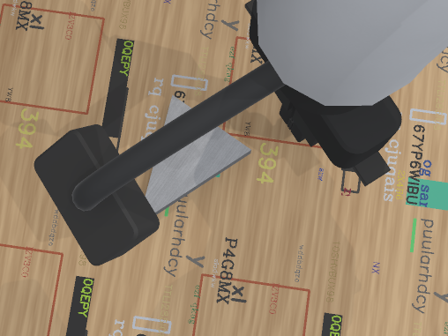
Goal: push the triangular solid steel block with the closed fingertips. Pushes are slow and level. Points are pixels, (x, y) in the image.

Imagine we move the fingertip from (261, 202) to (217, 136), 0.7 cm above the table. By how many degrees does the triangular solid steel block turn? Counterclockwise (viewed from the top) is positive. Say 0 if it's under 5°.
38
